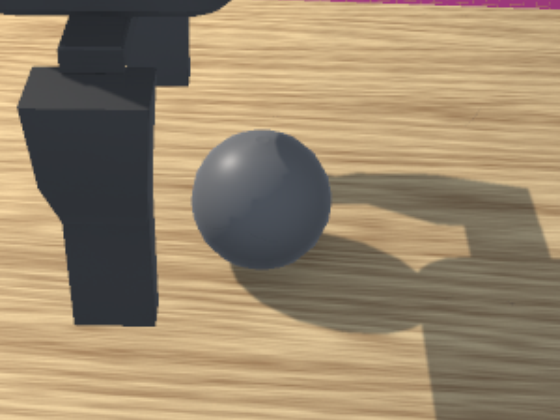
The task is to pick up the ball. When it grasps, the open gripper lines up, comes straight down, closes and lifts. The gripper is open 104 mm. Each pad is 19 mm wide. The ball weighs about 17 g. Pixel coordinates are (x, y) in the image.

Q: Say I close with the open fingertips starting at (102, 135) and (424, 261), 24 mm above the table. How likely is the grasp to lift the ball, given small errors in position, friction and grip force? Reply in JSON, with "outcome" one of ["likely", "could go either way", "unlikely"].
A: {"outcome": "could go either way"}
